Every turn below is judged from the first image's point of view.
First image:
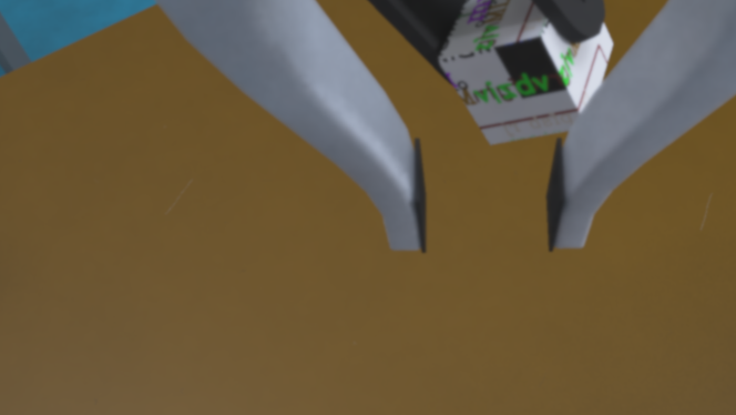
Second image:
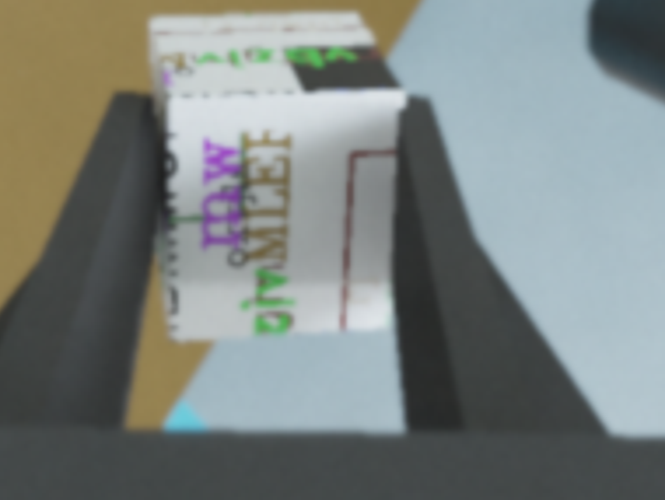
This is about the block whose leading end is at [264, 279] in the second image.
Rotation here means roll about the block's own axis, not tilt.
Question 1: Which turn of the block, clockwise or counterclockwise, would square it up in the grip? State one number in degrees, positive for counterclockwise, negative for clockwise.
10
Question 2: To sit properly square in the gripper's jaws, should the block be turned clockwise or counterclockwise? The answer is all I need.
Counterclockwise
